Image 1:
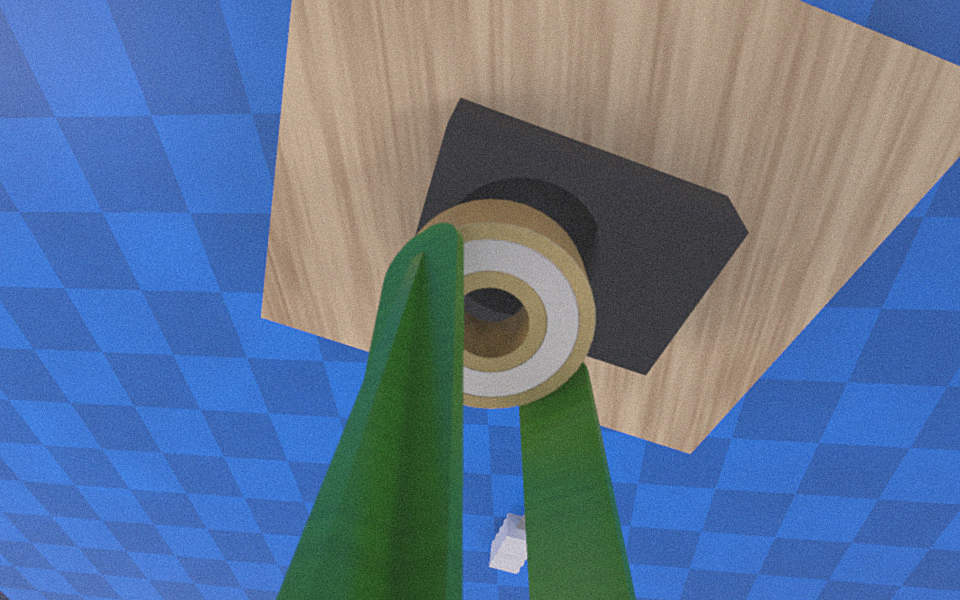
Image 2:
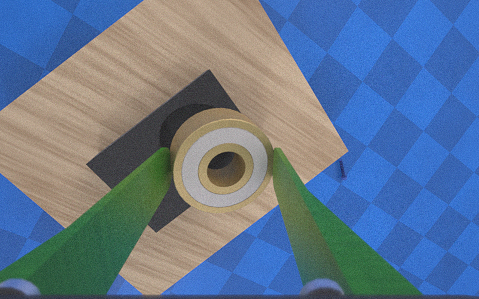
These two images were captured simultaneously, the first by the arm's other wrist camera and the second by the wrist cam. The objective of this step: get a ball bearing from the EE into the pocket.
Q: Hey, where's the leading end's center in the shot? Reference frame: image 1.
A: x=492, y=290
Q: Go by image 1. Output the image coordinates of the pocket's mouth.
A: x=520, y=252
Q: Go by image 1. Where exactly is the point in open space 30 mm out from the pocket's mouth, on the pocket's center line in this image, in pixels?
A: x=514, y=312
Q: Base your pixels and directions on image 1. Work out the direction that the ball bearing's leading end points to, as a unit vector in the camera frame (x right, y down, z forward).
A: [0.05, -0.44, 0.89]
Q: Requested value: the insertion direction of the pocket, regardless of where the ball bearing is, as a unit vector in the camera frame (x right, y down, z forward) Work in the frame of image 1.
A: [0.12, -0.59, 0.80]
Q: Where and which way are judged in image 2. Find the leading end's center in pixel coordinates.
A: x=217, y=153
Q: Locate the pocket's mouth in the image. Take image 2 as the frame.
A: x=198, y=143
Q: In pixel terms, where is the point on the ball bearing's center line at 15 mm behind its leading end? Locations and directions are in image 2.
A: x=225, y=167
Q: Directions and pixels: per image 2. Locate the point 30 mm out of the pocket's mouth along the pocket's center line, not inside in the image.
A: x=201, y=157
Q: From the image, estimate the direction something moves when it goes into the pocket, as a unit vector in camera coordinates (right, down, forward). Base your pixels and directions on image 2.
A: [-0.19, -0.26, 0.95]
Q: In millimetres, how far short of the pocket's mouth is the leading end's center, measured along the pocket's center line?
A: 29.0 mm
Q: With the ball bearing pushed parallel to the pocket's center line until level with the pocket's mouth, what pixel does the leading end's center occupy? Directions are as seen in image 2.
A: x=211, y=141
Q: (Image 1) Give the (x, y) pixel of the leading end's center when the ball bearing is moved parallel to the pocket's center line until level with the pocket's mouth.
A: x=501, y=234
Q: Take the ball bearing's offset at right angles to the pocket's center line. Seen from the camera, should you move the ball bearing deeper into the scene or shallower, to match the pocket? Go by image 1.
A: Deeper
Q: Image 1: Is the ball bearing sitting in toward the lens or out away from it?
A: in
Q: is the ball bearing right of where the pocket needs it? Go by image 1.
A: no
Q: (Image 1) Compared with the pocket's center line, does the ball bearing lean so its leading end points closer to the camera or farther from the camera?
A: Farther
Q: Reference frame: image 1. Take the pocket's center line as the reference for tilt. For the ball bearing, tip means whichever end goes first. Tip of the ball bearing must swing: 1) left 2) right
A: 2
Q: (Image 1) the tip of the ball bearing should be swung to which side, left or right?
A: right
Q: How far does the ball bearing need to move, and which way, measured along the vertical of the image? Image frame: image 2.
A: 1.2 mm toward the bottom
